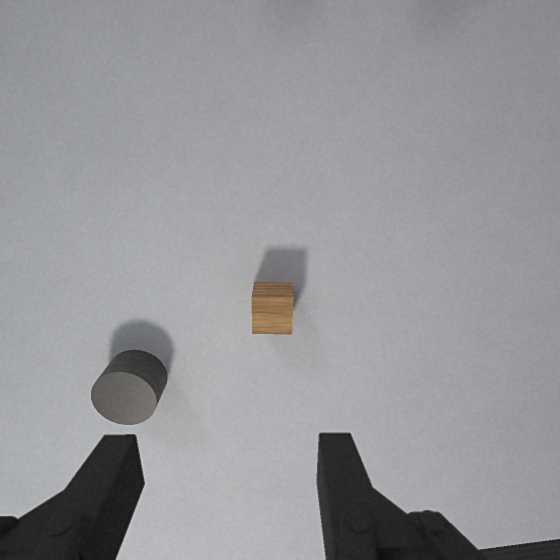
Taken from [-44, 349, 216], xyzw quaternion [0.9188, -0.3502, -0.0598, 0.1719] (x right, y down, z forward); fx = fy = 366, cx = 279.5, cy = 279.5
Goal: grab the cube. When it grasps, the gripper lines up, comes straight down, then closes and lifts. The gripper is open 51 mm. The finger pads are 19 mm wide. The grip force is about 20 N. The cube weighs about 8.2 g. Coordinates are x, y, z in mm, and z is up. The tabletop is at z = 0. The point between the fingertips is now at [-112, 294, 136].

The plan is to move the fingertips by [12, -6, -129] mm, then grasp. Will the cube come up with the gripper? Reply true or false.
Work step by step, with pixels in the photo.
Open fingertips: [232, 284] and [315, 284]
Their height above the table: 7 mm
Way in: clear.
The fingers overlap it by 17 mm from their tips.
Width at the pads: 23 mm
Once gripped, the pads press on it head-on.
Weight: about 8.2 g
Center of mass: [272, 307], 10 mm horizontally from the middle of where it's gripped
The pads can hold that.
Answer: true

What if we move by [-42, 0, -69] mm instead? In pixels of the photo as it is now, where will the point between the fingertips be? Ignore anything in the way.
[184, 389]

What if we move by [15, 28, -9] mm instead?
[200, 351]

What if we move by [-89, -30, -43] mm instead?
[150, 515]

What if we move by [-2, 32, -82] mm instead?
[199, 283]
